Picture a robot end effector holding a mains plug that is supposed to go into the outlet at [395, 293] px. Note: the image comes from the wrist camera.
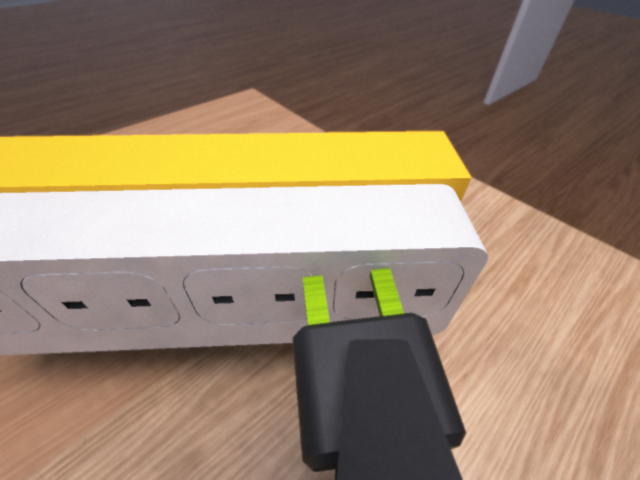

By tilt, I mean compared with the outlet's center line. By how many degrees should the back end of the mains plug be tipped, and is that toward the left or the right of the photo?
3°, toward the left.

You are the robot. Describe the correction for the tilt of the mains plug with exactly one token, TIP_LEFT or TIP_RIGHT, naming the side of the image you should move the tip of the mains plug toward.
TIP_RIGHT

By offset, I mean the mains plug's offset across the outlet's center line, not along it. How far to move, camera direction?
19.6 mm away from the camera.

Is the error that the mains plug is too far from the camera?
No

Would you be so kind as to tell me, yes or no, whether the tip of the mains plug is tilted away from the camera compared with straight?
No

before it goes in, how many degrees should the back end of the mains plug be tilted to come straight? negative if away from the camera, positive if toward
+5°

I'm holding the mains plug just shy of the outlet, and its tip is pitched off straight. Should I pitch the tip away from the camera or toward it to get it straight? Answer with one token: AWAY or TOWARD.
AWAY

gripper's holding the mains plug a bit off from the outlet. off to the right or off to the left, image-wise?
to the left

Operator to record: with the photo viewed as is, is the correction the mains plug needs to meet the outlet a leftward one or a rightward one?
Rightward
